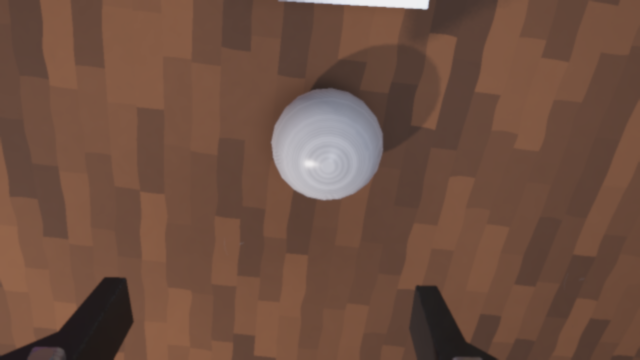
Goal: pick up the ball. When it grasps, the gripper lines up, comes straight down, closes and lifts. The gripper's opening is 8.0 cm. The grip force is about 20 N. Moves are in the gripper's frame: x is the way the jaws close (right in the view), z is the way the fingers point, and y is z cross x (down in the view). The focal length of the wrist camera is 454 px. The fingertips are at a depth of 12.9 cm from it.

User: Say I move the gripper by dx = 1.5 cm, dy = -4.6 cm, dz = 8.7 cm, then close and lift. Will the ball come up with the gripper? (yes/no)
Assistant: no
